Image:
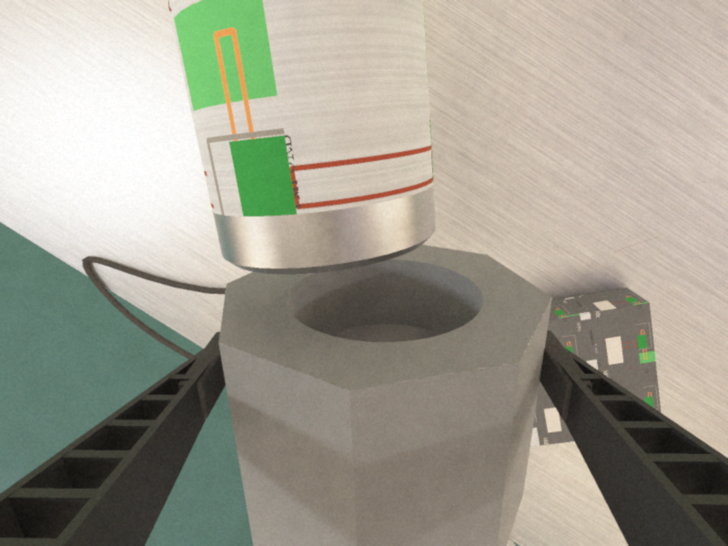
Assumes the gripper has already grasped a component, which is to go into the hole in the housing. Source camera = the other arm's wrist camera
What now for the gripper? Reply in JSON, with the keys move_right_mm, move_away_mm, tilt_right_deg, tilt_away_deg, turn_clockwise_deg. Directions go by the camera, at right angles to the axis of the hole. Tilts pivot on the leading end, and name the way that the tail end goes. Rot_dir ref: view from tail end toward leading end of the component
{"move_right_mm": 14.4, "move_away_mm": 7.7, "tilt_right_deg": 5, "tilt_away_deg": -4, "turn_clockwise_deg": 0}
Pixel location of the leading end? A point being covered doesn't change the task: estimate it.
(330,242)
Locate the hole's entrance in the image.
(384,292)
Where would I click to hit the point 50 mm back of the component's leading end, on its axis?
(302,30)
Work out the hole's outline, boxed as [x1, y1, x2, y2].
[287, 259, 483, 342]
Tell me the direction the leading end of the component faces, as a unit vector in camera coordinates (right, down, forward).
[0.11, 0.95, 0.31]
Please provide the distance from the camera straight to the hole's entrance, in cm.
13.0 cm
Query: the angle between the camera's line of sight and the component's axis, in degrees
76.5 degrees
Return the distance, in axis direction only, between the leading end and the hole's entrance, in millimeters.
18.4 mm
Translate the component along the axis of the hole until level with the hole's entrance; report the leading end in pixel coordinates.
(334,305)
